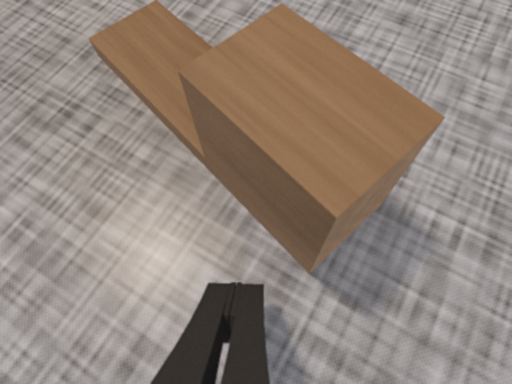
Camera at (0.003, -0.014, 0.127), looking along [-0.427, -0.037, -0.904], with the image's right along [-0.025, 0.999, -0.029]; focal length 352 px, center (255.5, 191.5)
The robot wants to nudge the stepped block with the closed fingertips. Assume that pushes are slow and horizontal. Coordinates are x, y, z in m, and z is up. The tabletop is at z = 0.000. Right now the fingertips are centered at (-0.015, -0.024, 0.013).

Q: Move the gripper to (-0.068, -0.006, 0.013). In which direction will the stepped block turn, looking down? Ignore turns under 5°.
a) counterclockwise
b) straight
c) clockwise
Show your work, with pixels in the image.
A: The push goes from (236, 294) to (289, 152).
In the image, it goes mostly up.
The center of mass is at (263, 129). Projected to the push's height, it's at (263, 143).
The push's line passes right of the center of mass.
Pushing up, right of the center of mass, turns it counterclockwise.
Answer: a
